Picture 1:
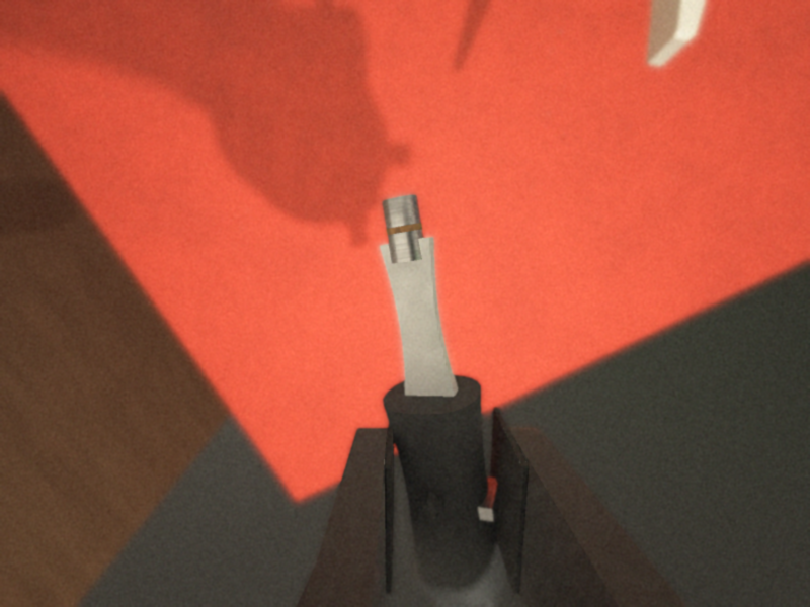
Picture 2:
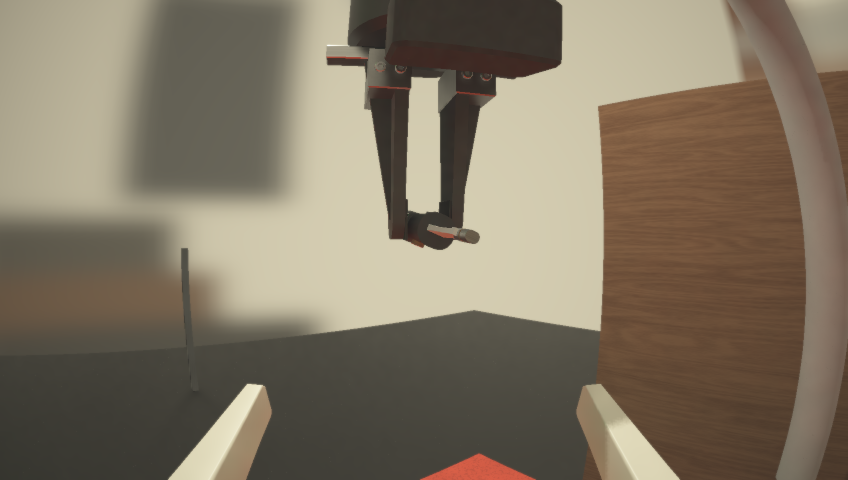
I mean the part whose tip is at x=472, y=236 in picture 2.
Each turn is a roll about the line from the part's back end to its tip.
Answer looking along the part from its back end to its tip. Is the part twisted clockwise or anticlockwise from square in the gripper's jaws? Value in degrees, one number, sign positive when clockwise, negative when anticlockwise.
-22.2
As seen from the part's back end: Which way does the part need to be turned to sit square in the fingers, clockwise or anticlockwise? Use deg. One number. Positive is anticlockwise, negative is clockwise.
-22.2
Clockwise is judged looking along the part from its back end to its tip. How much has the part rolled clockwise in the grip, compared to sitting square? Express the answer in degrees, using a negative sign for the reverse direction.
-22.2
